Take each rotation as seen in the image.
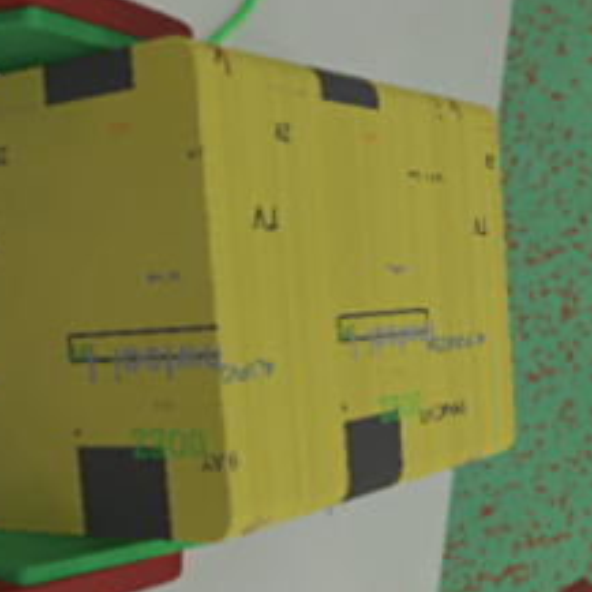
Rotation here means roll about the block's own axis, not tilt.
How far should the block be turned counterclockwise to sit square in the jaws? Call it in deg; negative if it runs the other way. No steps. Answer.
-5
